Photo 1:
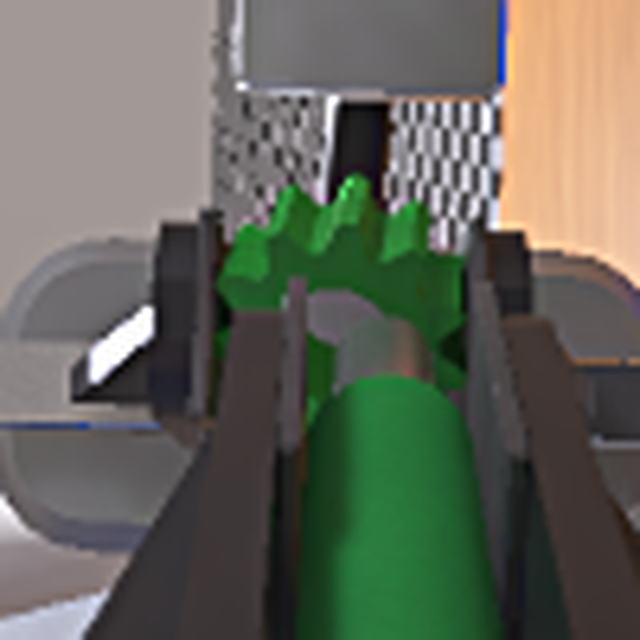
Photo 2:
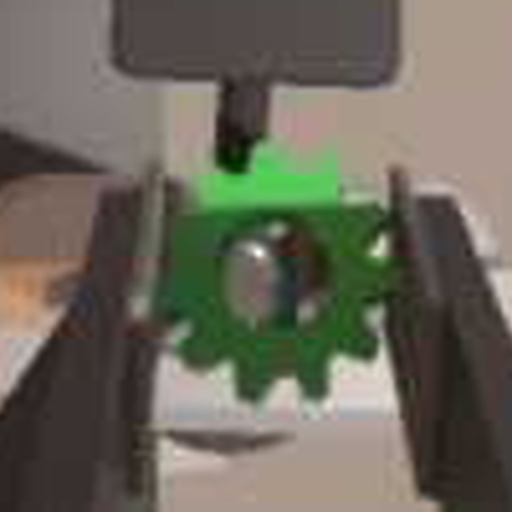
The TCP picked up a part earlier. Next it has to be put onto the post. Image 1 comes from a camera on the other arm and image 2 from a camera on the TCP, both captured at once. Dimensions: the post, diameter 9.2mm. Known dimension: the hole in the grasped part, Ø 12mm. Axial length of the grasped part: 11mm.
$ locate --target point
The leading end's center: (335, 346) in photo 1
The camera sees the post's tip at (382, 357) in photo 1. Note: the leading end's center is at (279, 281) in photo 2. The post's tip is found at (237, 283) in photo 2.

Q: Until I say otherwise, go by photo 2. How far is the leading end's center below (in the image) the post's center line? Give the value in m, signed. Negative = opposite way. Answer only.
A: -0.0001
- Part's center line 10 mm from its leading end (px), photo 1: (345, 298)
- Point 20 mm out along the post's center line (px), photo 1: (378, 273)
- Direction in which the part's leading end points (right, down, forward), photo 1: [-0.12, 0.23, -0.96]
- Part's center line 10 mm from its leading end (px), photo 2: (273, 270)
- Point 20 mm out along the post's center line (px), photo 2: (240, 272)
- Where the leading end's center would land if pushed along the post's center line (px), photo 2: (278, 282)
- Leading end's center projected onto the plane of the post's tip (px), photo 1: (335, 354)

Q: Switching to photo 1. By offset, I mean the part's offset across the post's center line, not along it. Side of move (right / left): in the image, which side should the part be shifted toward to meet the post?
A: Right

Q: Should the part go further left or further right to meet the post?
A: right
